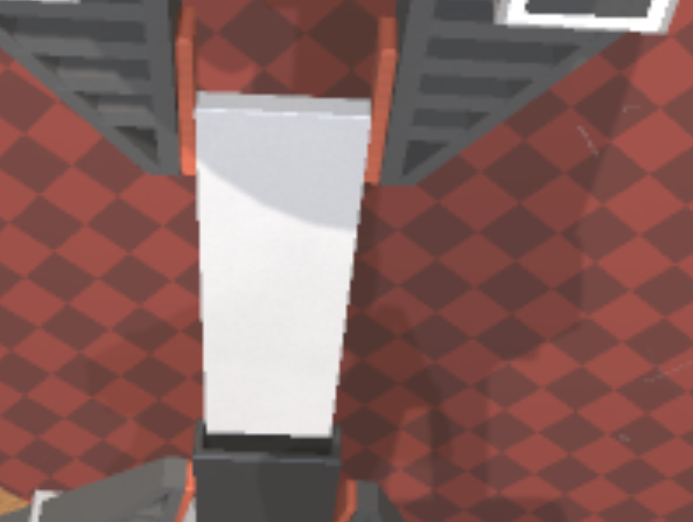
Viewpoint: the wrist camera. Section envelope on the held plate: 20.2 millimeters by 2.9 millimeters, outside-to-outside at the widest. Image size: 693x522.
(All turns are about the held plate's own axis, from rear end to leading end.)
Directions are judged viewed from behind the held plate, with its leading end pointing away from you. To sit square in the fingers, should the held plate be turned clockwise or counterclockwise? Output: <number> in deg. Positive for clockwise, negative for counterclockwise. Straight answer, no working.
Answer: 0
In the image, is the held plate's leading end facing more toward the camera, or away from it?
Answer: Away
